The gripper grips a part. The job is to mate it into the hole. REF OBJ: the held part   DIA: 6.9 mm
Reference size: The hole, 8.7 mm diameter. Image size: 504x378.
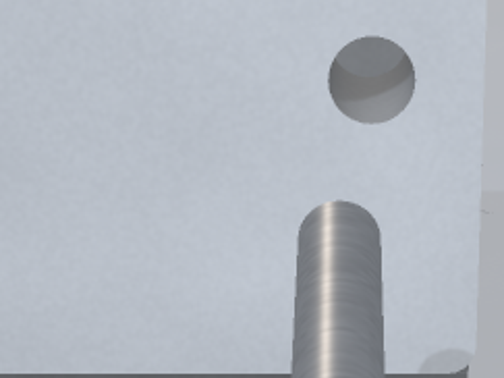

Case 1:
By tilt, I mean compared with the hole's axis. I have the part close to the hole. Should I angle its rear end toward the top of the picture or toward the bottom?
Top
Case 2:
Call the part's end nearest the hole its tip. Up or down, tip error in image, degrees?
Up 7°
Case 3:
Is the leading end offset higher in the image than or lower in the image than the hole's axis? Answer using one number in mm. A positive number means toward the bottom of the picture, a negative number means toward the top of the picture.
+4.0
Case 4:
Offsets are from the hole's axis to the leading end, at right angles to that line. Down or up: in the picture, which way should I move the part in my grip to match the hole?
up
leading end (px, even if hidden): [339, 236]
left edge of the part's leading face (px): [306, 236]
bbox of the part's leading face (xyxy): [306, 205, 372, 266]
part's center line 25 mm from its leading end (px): [338, 375]
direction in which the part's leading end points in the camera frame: [0.01, -0.56, 0.83]
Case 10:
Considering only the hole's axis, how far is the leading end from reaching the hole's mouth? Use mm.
Unclear from nearly end-on: about 31 to 54 mm. A look from the side would settle it.
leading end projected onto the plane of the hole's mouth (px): [338, 120]
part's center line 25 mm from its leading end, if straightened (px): [340, 334]
